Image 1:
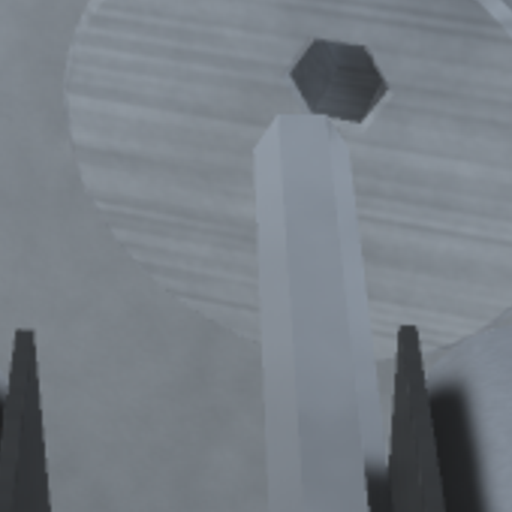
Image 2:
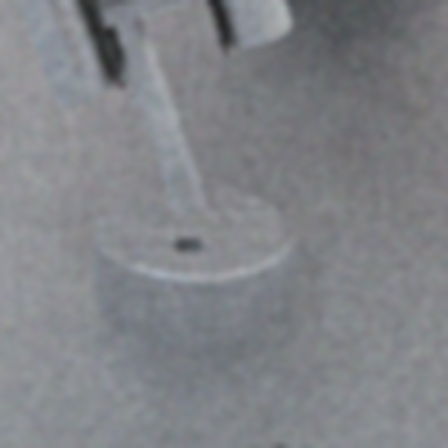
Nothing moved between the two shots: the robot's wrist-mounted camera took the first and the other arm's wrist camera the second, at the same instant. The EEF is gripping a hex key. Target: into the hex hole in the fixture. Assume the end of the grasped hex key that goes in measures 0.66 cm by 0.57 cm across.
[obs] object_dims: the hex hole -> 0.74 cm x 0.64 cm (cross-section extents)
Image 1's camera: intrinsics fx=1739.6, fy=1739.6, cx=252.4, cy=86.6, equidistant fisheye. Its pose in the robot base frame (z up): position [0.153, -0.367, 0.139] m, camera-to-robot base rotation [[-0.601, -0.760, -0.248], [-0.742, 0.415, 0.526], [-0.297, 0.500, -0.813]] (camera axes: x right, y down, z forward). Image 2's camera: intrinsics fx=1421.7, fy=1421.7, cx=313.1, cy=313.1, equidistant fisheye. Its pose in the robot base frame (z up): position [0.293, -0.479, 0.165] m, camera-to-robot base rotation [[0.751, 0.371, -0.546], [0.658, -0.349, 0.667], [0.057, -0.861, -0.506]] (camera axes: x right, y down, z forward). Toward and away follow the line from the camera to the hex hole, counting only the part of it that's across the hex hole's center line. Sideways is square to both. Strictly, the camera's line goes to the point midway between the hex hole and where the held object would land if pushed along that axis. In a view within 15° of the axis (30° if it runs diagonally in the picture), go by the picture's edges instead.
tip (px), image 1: x=300, y=145
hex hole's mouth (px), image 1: x=336, y=85
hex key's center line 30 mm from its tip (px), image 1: x=325, y=440
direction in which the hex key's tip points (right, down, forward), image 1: [-0.02, -0.52, 0.86]
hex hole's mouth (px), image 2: x=188, y=243
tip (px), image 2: x=191, y=209
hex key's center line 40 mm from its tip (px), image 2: x=126, y=25
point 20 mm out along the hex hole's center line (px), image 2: x=189, y=150
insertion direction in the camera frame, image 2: [-0.06, 0.86, 0.51]
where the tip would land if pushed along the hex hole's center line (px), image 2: x=191, y=241
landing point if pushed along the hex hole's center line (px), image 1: x=327, y=95

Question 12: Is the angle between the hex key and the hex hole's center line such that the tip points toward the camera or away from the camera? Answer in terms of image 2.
away

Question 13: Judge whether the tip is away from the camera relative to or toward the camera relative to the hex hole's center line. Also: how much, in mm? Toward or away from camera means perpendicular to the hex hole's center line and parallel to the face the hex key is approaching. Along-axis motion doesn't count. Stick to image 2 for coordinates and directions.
away, 1.0 mm

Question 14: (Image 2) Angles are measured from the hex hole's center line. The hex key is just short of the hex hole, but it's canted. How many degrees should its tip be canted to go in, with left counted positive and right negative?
+18°
